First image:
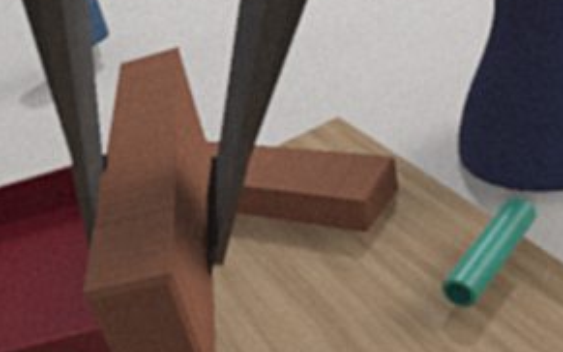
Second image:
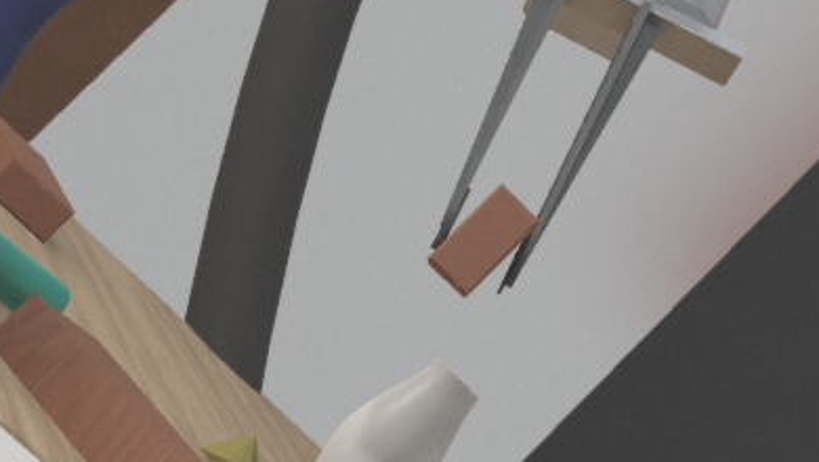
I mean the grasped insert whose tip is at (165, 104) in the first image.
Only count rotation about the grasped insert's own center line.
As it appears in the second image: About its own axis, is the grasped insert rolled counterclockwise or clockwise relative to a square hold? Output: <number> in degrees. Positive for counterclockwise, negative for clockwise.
-18

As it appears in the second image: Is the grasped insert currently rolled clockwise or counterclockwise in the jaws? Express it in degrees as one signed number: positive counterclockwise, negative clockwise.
-18
